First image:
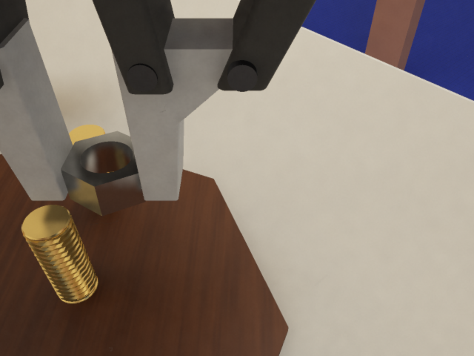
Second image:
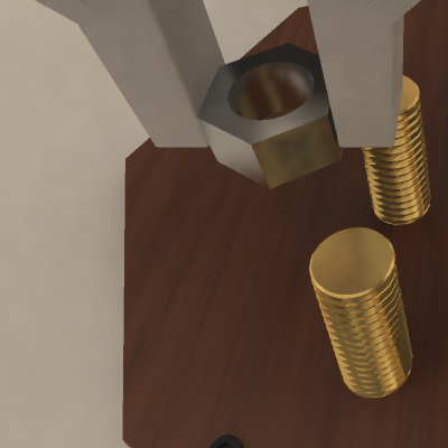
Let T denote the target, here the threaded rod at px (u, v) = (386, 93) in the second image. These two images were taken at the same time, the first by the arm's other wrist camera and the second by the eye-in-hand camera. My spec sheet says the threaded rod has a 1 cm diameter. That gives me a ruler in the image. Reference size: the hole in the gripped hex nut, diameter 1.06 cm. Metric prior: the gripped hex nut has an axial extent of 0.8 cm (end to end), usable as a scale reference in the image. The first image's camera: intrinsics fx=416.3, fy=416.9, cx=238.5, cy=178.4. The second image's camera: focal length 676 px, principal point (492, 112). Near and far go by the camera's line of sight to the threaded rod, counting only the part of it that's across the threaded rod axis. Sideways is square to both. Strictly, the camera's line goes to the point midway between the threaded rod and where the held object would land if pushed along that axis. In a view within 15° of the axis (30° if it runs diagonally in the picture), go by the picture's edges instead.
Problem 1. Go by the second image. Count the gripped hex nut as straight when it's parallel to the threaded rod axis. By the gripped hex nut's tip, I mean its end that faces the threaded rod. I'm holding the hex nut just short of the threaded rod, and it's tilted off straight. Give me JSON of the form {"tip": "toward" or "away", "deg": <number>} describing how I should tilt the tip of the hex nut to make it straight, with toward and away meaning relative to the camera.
{"tip": "toward", "deg": 2}
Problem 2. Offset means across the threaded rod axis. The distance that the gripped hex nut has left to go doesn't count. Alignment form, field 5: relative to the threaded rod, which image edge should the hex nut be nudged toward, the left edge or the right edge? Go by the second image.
Right edge
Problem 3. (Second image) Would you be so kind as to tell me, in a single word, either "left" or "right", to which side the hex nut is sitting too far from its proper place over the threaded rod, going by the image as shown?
left
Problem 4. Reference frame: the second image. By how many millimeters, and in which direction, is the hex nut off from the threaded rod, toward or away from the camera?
5.4 mm toward the camera
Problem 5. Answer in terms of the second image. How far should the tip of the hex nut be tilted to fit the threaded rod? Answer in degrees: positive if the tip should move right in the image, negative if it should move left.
-3°
